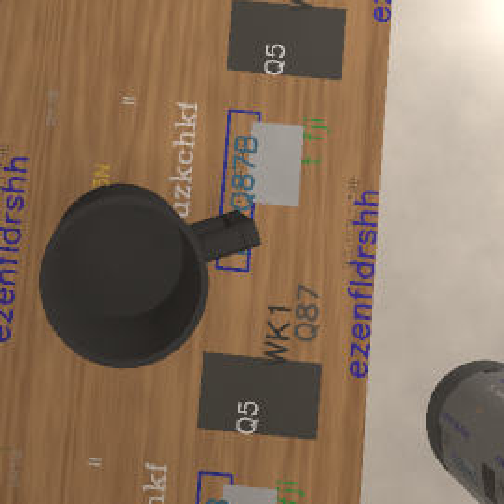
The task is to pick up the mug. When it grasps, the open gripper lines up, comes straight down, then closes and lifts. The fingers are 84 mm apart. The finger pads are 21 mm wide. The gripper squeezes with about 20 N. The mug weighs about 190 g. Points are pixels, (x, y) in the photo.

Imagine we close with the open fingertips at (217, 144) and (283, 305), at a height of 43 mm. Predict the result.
It's held firmly, and lifts cleanly.
